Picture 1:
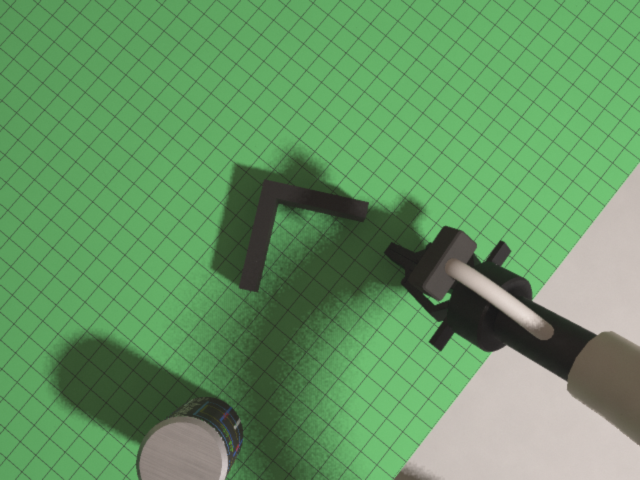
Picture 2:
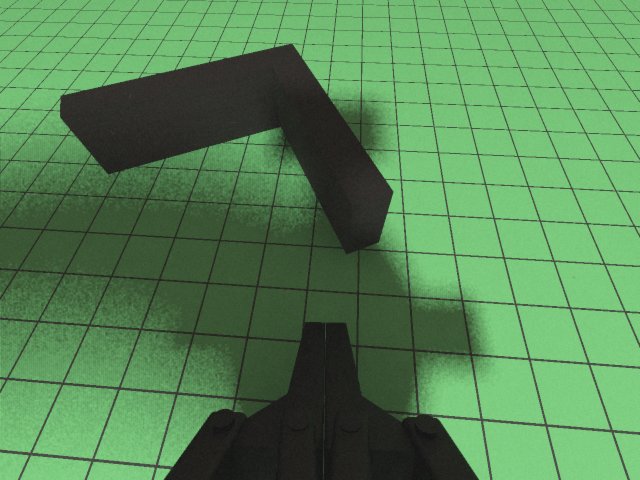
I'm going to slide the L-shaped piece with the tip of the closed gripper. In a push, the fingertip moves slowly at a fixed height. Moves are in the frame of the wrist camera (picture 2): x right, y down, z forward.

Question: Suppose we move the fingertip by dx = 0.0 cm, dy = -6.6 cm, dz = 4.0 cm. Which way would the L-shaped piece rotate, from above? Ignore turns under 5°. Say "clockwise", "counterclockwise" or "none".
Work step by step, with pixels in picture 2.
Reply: The push goes from [325, 347] to [323, 175].
In picture 2, it goes mostly up.
The center of mass is at [252, 127]. Projected to the push's height, it's at [255, 141].
The push's line passes right of the center of mass.
Pushing up, right of the center of mass, turns it counterclockwise.
Answer: counterclockwise

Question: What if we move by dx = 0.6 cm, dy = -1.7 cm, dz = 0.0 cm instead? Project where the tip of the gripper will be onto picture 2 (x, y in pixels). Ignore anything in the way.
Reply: [344, 297]

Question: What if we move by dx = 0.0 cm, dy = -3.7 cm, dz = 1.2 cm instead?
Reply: [324, 237]

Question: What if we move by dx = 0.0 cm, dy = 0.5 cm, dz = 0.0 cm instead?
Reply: [325, 361]

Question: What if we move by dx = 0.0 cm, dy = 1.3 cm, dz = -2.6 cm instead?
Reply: [327, 434]
